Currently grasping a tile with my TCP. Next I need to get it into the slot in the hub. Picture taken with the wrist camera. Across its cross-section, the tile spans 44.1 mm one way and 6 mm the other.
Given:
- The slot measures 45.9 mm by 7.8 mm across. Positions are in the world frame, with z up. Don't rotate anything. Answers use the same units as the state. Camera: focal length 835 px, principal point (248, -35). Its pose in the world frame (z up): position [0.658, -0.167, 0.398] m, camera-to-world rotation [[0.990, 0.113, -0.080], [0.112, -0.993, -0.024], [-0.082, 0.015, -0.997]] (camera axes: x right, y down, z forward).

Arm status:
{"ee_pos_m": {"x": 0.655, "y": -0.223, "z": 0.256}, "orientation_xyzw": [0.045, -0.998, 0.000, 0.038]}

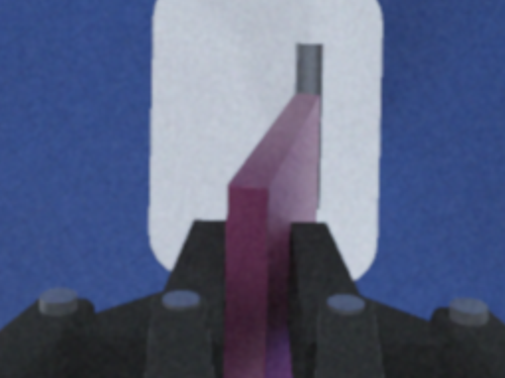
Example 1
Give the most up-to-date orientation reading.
[0.045, -0.998, 0.000, 0.038]
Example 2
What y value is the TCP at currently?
-0.223
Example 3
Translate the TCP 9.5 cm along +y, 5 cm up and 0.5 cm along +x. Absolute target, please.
{"x": 0.660, "y": -0.128, "z": 0.306}
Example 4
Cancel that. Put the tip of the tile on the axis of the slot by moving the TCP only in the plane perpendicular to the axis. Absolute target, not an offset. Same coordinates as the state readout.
{"x": 0.654, "y": -0.216, "z": 0.256}
